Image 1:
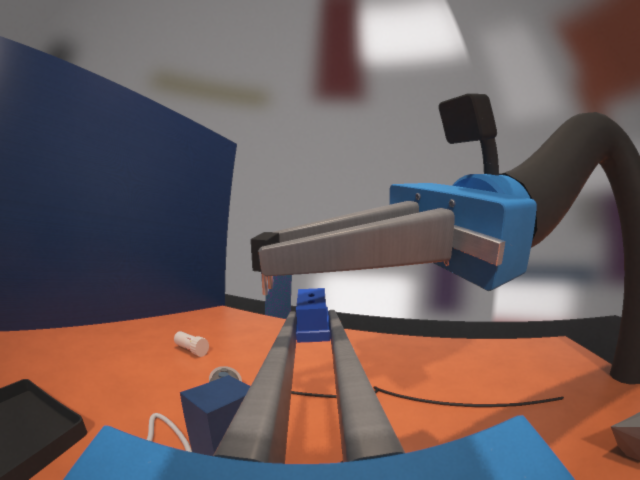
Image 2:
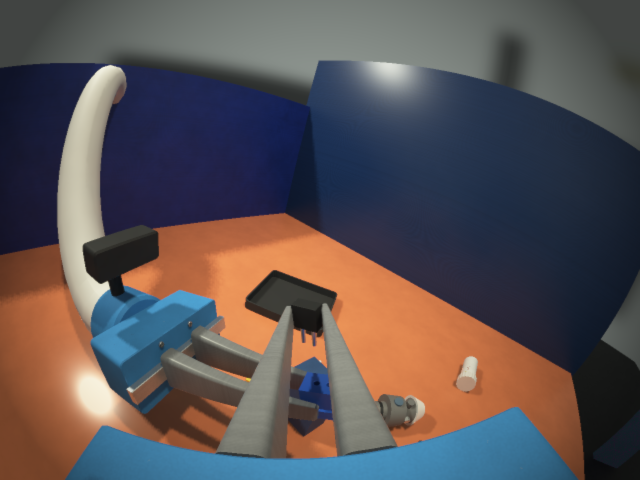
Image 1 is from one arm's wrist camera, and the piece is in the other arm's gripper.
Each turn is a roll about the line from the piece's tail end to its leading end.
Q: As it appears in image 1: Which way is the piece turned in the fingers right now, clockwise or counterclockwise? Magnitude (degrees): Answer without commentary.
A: 29.1° clockwise
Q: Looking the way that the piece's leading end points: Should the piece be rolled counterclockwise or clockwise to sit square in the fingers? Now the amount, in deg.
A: 29.1° counterclockwise
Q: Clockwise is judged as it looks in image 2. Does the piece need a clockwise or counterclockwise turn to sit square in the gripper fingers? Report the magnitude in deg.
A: 29.1° counterclockwise
